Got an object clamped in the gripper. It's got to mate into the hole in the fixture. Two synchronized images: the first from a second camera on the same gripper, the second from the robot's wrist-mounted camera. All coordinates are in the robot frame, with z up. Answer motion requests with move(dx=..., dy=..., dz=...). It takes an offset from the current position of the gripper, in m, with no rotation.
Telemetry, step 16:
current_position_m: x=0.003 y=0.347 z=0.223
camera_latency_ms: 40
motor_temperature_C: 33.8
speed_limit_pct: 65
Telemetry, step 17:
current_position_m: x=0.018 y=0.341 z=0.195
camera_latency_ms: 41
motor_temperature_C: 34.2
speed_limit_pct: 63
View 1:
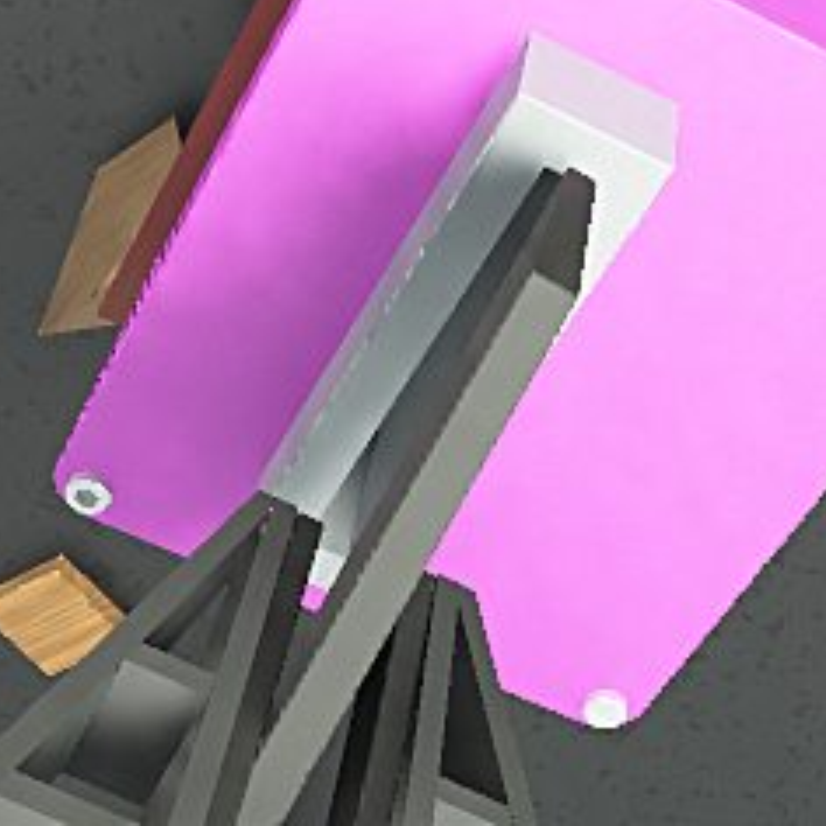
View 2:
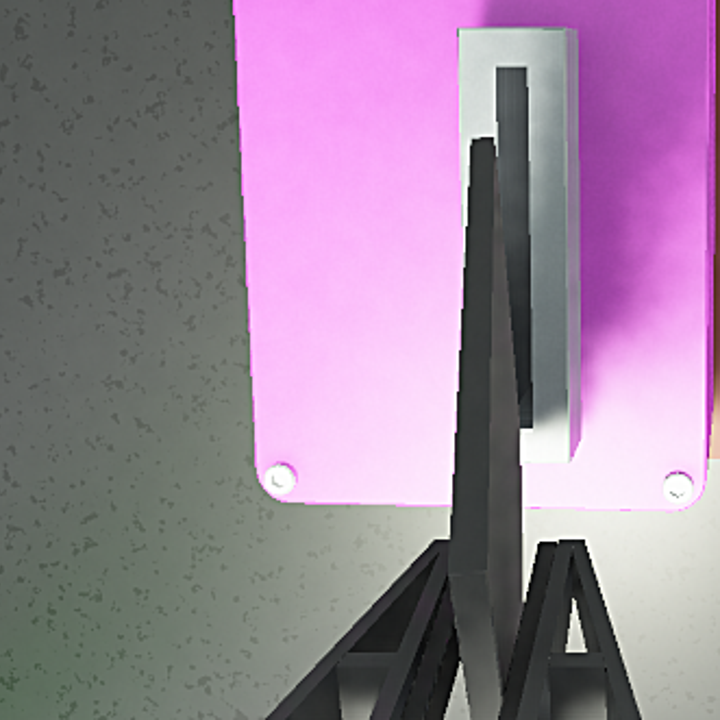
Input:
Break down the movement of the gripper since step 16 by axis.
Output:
x=0.015 y=-0.006 z=-0.028
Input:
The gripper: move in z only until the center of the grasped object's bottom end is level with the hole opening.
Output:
move(dx=0.000, dy=0.000, dz=-0.014)
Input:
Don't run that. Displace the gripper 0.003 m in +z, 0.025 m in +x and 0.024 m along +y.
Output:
move(dx=0.025, dy=0.024, dz=0.003)
